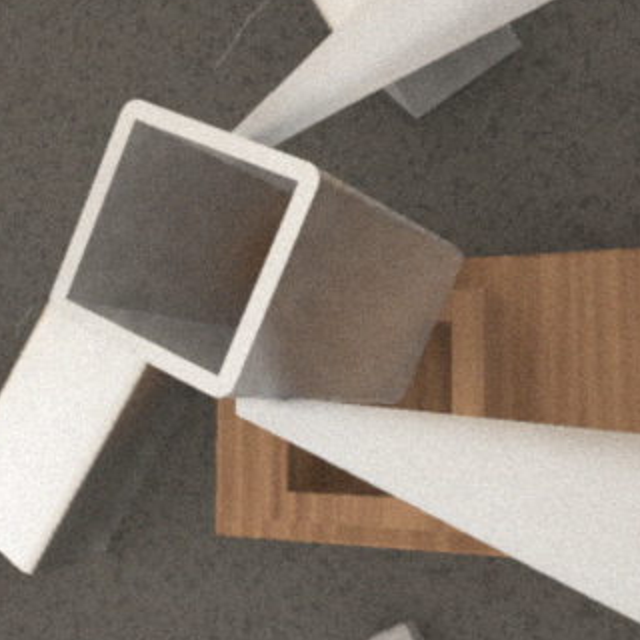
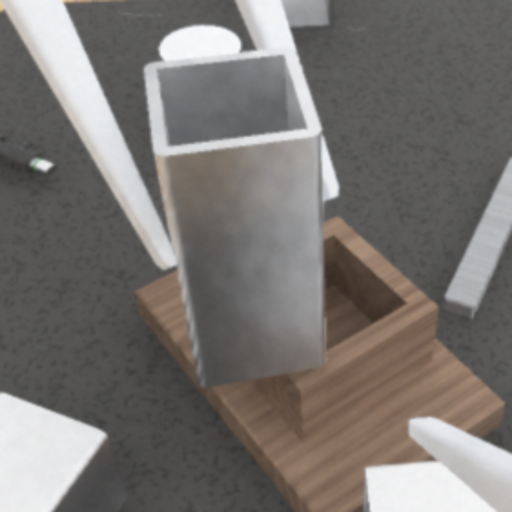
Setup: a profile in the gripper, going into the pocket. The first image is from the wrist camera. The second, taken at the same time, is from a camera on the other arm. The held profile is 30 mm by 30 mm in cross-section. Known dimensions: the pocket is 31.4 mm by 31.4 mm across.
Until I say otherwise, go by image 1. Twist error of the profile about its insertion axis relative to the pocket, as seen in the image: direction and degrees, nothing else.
clockwise 25°

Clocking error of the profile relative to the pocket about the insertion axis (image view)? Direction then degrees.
CW 25 deg

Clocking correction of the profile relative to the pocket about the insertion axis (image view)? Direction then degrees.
CCW 25 deg

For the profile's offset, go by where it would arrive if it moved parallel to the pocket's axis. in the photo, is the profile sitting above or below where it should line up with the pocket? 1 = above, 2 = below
1

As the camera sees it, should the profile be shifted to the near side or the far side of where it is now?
the near side

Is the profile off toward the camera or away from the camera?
away from the camera

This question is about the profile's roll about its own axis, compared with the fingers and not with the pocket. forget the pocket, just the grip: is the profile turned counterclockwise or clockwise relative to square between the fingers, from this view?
clockwise

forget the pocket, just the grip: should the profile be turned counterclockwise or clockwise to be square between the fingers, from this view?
counterclockwise
